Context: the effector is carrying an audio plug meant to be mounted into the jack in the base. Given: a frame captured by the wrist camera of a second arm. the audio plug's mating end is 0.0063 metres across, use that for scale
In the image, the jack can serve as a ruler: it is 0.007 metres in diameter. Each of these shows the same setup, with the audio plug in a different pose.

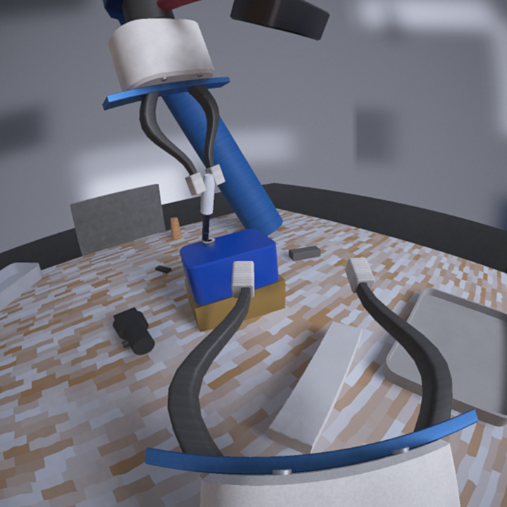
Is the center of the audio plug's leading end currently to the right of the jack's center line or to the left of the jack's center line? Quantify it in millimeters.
Left, 3.2 mm

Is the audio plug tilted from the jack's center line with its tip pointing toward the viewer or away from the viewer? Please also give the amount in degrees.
Away, 15°

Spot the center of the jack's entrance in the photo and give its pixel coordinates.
(208, 240)

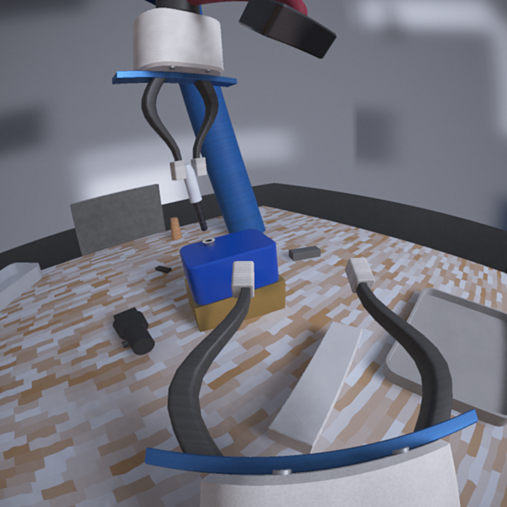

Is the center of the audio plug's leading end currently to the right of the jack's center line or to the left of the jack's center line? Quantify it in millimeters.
Left, 1.8 mm

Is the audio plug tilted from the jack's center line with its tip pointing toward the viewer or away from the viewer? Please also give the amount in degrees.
Away, 4°

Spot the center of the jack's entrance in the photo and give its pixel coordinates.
(208, 240)

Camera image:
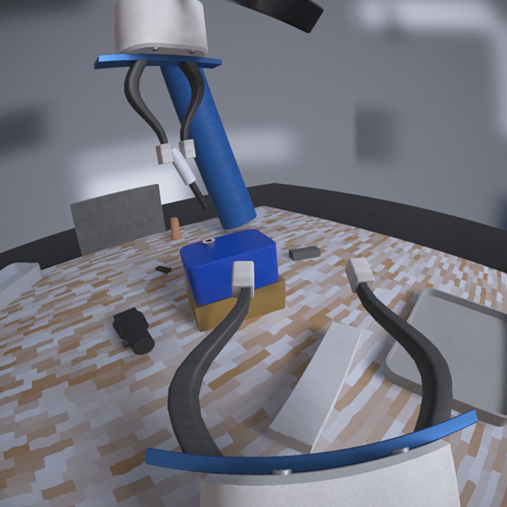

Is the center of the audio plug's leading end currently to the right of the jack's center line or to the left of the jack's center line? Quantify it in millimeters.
Right, 3.4 mm

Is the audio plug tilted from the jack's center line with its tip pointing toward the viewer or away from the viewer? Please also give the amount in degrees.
Away, 10°

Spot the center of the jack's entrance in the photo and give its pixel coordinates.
(208, 240)

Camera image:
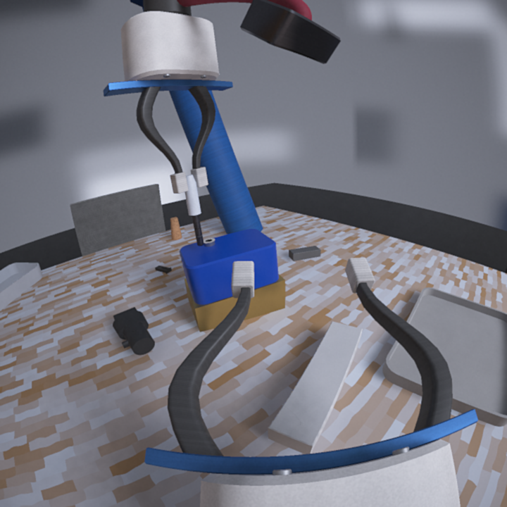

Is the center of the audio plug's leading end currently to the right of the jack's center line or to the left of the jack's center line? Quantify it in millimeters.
Left, 8.1 mm

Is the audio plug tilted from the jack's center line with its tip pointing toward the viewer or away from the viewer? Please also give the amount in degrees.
0°

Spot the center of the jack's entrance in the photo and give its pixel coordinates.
(208, 240)

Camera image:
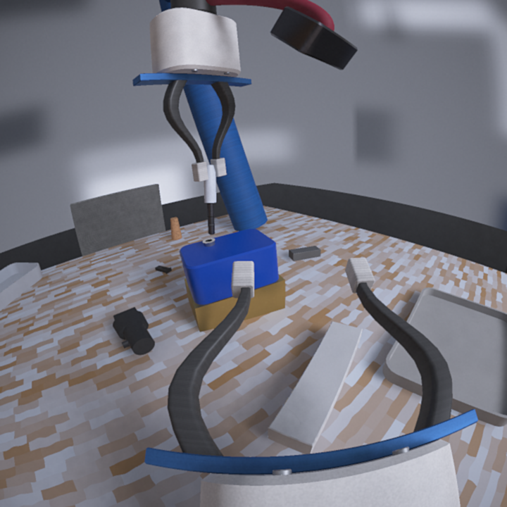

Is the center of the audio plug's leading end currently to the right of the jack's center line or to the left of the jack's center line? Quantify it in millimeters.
Right, 3.8 mm

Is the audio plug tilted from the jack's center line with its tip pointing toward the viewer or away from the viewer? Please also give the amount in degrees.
Toward, 6°

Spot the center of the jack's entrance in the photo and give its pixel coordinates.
(208, 240)

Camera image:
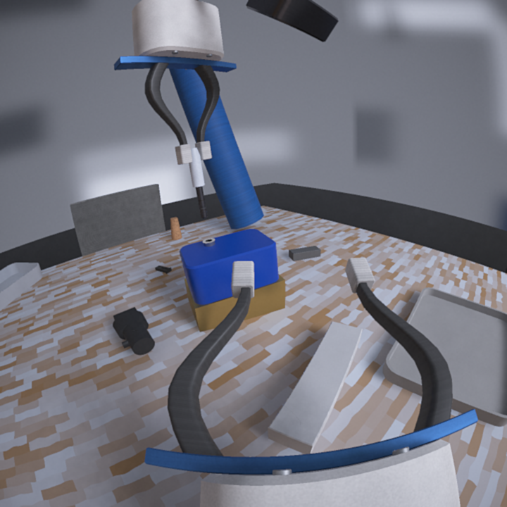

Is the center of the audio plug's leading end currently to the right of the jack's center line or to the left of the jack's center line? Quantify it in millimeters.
0.0 mm

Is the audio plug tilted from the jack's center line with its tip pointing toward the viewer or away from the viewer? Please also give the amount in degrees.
0°

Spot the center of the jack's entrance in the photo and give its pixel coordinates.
(208, 240)

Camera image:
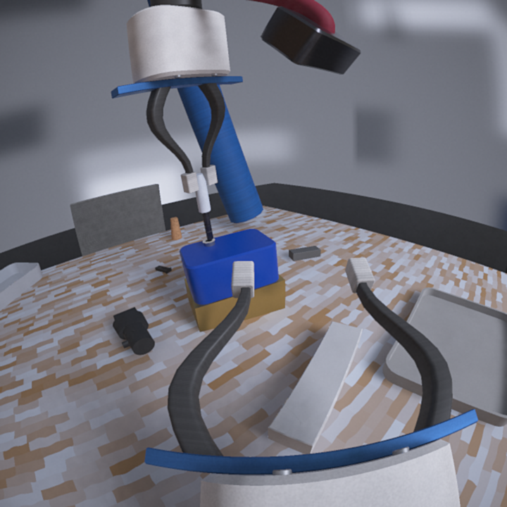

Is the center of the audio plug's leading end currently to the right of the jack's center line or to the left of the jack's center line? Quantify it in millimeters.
Right, 1.9 mm

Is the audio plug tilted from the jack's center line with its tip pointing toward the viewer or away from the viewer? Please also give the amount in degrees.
Away, 8°

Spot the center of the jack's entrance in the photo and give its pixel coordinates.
(208, 240)

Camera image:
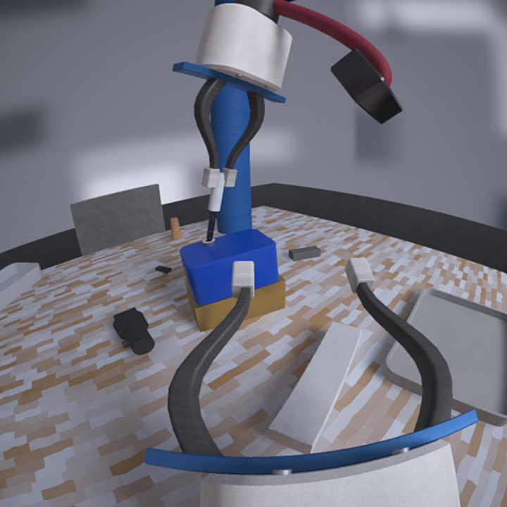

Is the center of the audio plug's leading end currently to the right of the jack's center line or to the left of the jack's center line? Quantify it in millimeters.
Right, 0.9 mm

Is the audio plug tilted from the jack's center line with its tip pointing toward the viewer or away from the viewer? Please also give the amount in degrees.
Away, 6°

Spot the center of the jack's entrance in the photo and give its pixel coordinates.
(208, 240)
